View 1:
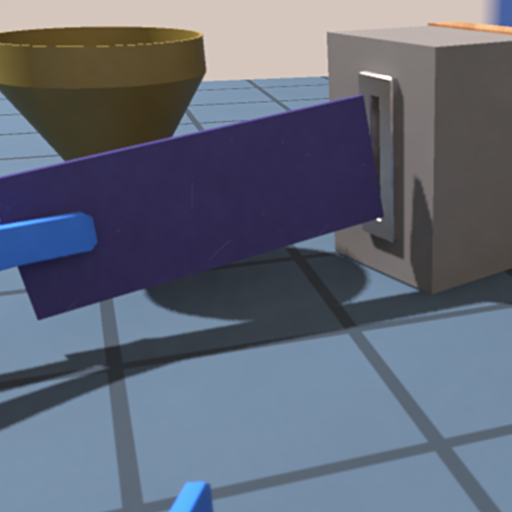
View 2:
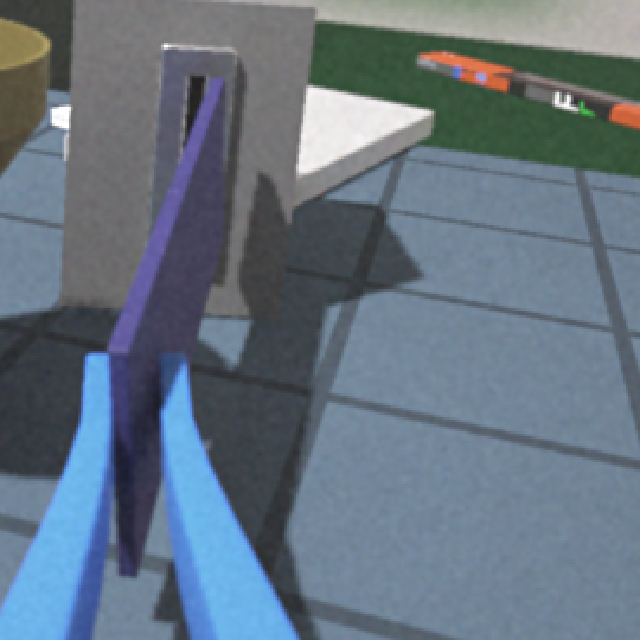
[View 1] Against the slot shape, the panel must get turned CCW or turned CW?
CW
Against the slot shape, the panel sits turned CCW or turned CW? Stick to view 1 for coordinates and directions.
CCW
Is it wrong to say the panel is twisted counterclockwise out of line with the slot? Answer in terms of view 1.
No
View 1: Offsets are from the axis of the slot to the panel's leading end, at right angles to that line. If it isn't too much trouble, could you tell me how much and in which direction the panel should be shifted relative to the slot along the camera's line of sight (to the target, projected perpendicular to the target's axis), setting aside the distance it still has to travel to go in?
6 mm away from the camera
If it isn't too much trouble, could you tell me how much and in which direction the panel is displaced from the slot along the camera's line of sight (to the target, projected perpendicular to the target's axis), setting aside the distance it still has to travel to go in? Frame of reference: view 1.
6 mm toward the camera
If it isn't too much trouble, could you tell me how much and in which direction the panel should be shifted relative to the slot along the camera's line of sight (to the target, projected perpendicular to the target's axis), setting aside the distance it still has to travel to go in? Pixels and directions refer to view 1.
6 mm away from the camera
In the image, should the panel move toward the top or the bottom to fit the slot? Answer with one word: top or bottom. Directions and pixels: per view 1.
bottom
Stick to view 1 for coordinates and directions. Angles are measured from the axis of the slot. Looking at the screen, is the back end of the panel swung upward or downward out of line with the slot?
downward
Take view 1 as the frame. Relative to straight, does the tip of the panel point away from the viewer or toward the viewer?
toward
